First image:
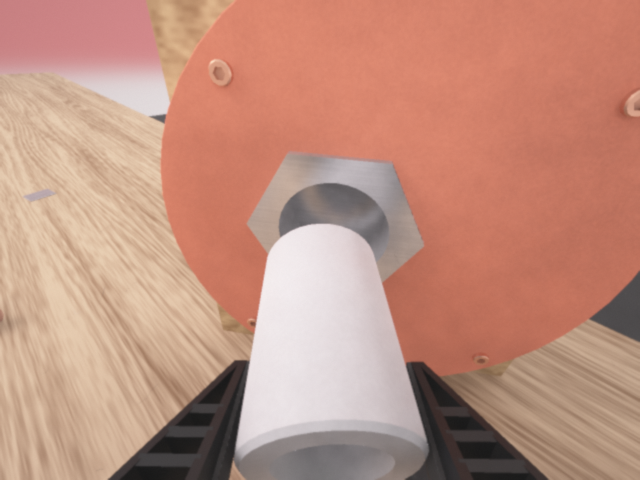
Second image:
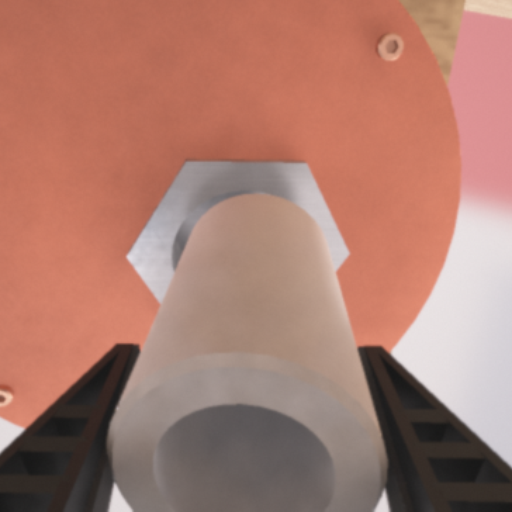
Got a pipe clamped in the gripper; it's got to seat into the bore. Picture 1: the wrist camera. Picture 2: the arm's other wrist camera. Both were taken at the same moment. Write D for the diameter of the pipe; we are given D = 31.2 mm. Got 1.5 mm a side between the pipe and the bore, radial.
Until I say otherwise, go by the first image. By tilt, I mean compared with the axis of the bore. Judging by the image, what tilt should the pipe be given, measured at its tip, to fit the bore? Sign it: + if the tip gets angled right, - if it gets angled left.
11.3°
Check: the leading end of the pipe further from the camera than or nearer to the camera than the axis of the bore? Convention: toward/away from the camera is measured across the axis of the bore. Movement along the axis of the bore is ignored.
further
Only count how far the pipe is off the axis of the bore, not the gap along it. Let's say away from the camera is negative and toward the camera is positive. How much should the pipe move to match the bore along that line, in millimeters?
+5.1 mm
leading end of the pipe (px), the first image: [320, 268]
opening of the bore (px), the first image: [332, 234]
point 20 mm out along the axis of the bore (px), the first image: [322, 278]
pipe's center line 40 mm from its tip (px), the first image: [329, 418]
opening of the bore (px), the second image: [241, 255]
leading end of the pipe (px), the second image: [257, 260]
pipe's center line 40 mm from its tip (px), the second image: [246, 418]
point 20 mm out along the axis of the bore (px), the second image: [254, 305]
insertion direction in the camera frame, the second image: [-0.11, -0.32, 0.94]
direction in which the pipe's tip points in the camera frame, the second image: [0.08, -0.30, 0.95]
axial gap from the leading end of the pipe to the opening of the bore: 11.0 mm
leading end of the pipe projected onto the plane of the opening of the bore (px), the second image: [249, 237]
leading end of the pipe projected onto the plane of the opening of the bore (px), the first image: [326, 246]
